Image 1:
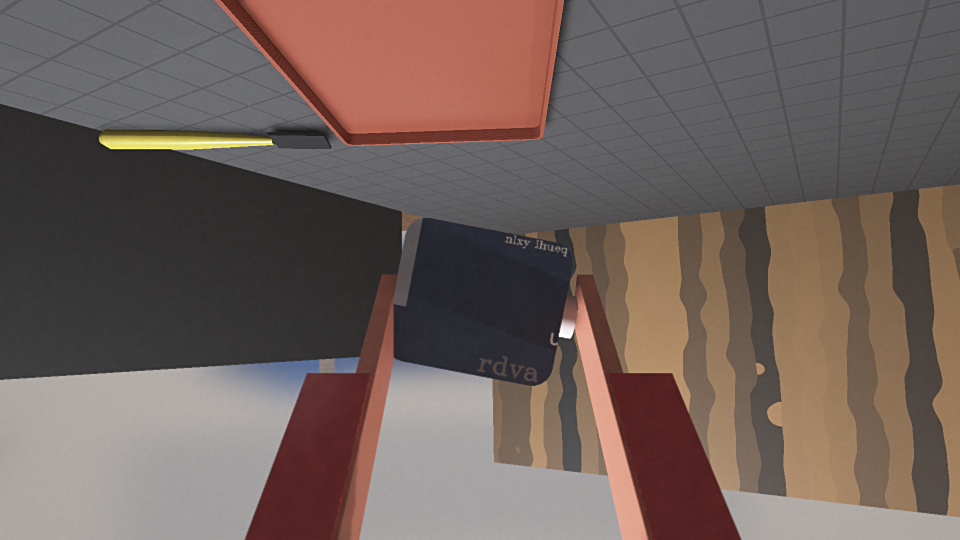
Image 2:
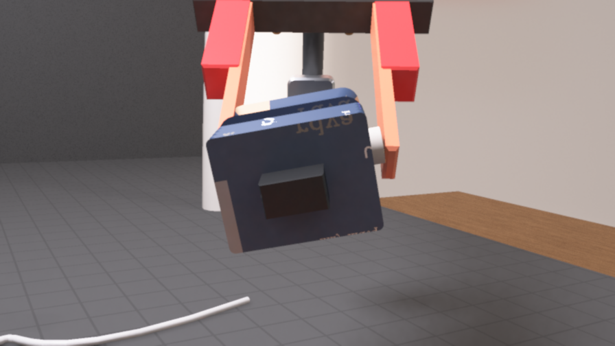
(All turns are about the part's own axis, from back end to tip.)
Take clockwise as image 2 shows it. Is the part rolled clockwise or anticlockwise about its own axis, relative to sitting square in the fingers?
Anticlockwise

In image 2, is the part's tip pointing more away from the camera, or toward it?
Toward

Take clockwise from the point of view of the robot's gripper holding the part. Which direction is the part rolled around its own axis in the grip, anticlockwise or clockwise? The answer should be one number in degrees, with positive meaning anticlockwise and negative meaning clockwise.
-11

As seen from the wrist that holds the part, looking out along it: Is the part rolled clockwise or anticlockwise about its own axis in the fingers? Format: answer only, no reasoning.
Clockwise
